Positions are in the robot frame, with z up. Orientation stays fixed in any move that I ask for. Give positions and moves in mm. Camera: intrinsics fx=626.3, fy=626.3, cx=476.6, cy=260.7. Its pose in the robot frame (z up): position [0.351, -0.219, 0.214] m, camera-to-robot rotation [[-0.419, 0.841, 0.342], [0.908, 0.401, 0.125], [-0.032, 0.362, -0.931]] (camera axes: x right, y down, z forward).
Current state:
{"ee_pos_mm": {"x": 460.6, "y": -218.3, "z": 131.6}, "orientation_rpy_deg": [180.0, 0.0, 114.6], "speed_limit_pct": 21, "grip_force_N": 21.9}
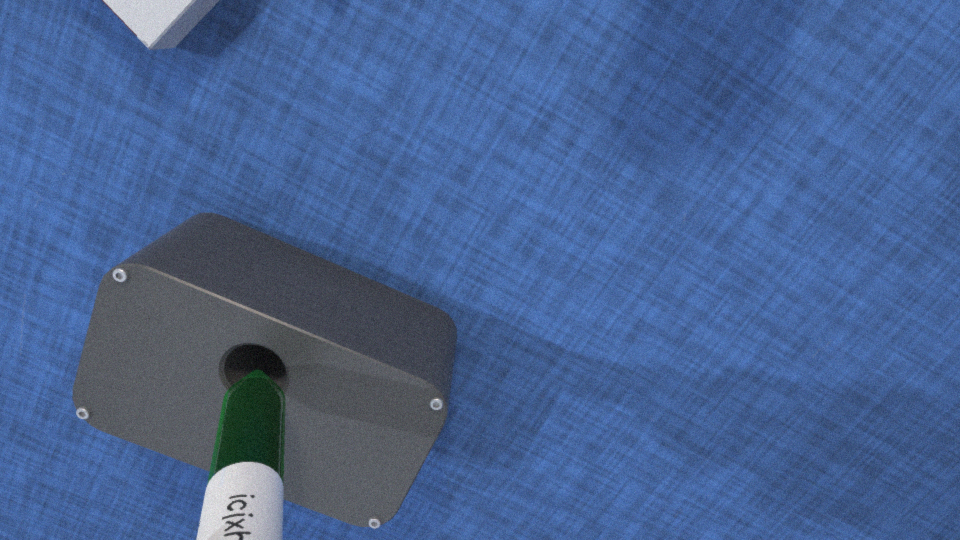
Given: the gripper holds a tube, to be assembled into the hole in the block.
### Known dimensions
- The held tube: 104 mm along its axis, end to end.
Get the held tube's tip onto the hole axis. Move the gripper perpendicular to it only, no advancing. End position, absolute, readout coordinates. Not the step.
{"x": 461.2, "y": -219.5, "z": 131.6}
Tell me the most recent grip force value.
21.9 N
